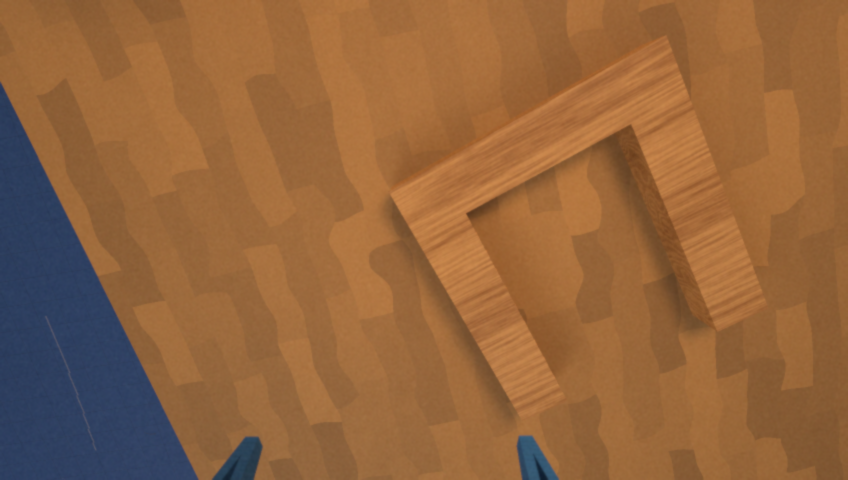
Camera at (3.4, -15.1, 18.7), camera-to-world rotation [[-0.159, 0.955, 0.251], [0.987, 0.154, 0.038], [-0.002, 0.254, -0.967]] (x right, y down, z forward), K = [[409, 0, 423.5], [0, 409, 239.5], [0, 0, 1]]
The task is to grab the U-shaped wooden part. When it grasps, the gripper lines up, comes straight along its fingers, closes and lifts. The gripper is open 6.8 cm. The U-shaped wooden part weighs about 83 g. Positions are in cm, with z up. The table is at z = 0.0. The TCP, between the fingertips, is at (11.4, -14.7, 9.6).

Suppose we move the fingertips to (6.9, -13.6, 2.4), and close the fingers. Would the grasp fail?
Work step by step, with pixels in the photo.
Open fingertips: (362, 225) and (529, 224)
Their height above the table: 2.4 cm
Way in: clear.
Between the pads: nothing. They close 0.5 cm short of it.
Answer: Yes

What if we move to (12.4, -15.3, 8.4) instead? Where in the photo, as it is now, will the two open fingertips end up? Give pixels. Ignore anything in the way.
(256, 438) and (483, 437)

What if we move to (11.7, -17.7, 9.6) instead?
(146, 438) and (403, 437)

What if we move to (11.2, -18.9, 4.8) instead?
(199, 328) and (382, 327)

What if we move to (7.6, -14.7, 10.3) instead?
(258, 326) and (560, 325)
